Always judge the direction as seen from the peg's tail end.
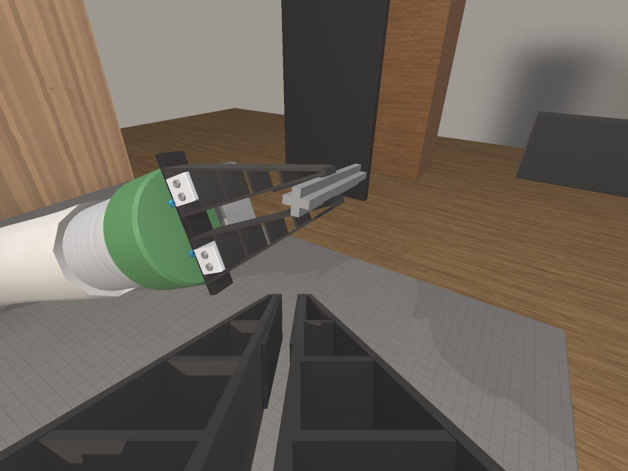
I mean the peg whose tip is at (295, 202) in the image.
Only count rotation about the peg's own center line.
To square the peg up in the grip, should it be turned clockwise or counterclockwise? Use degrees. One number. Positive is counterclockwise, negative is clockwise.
-24
